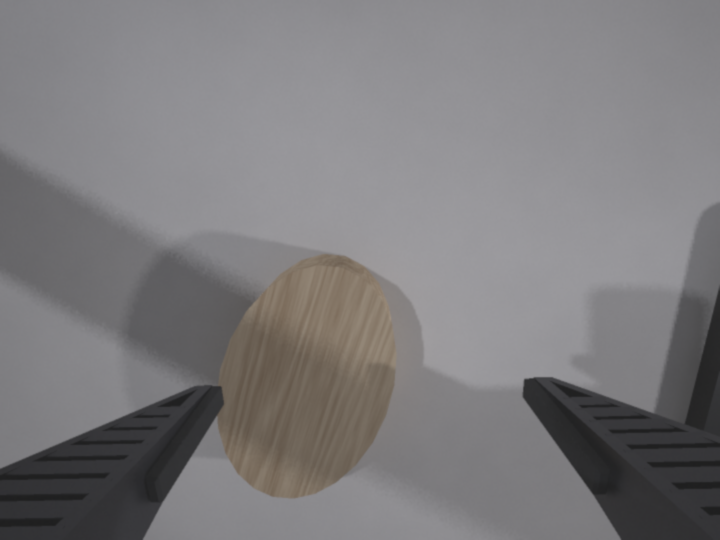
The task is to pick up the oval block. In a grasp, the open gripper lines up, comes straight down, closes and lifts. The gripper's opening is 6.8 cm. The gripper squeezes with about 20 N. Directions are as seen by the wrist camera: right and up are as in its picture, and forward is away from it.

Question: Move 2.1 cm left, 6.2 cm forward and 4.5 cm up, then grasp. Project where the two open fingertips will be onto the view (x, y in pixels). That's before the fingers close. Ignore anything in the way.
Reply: (230, 229) and (399, 223)

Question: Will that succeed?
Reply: No
